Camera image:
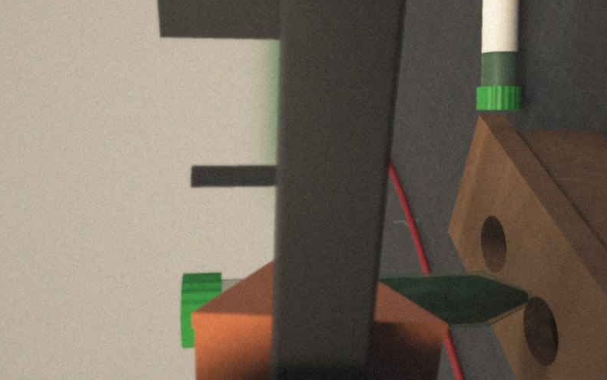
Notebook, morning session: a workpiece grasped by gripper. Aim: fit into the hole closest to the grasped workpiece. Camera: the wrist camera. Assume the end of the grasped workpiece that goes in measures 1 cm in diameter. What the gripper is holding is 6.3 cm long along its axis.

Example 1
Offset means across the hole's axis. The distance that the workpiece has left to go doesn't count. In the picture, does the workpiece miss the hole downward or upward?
It misses upward in the picture.
